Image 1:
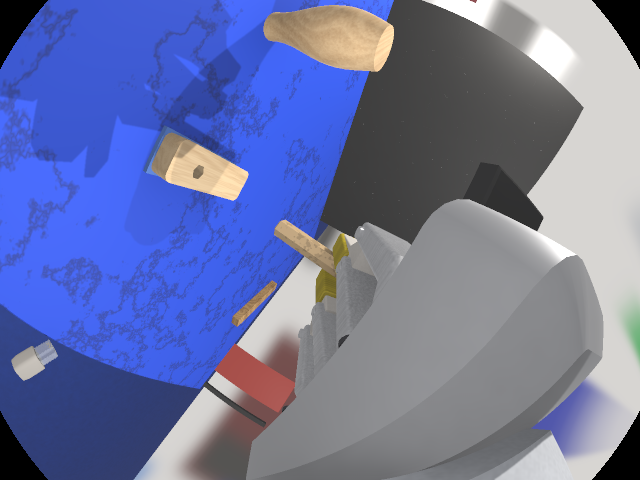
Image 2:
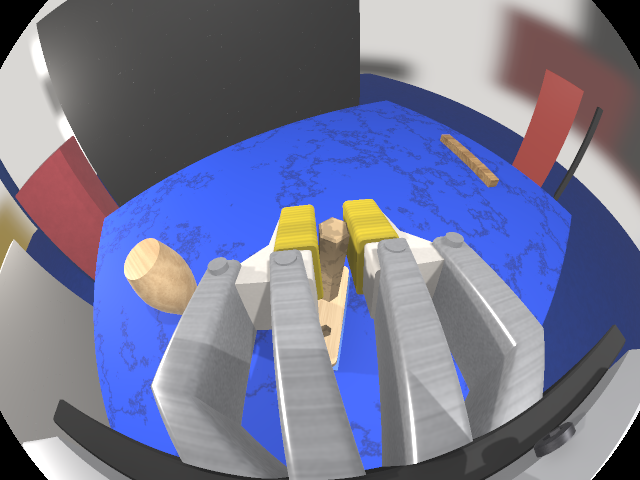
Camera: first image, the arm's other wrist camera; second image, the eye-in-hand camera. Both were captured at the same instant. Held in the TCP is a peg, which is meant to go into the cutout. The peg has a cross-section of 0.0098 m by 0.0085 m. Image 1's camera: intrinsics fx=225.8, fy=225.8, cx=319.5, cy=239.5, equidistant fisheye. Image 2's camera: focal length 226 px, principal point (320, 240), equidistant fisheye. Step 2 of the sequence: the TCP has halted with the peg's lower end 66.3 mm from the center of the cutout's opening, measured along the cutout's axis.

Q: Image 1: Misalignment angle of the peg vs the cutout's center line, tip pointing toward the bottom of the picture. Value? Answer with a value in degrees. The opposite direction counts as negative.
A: -4.2
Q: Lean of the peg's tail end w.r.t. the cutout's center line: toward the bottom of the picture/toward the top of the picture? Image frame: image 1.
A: down
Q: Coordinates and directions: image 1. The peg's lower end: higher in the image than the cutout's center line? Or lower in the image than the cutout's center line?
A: lower
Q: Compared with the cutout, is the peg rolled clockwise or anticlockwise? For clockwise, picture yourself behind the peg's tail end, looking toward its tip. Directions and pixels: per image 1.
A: anticlockwise
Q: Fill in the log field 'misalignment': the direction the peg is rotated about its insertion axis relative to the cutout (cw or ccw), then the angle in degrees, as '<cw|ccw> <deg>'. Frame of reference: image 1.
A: ccw 14.8
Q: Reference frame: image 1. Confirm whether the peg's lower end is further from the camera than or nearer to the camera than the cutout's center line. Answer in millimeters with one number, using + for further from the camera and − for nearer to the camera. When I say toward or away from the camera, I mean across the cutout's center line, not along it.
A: 1
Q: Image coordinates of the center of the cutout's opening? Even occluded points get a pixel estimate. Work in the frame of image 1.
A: (198, 172)
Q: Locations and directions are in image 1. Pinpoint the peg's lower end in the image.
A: (278, 226)
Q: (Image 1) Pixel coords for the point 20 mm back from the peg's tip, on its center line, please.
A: (310, 248)
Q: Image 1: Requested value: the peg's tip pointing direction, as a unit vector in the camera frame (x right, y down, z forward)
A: [-0.82, -0.55, 0.17]
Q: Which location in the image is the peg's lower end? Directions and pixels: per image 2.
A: (327, 292)
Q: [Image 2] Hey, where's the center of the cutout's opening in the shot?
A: (324, 330)
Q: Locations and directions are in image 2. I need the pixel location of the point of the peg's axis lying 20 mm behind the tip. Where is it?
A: (329, 272)
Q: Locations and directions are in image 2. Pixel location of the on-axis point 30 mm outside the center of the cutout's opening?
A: (323, 318)
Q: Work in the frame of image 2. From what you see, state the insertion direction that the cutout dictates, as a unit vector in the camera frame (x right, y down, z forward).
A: [0.06, 0.62, 0.78]
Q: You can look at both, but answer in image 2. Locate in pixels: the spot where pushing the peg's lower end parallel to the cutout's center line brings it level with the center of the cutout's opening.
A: (330, 330)
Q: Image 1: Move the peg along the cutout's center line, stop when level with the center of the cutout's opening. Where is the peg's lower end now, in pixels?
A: (196, 177)
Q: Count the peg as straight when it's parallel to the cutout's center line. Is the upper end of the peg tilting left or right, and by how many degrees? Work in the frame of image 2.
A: Right, 3.6 degrees
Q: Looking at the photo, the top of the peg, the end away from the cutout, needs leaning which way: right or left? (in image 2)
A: left
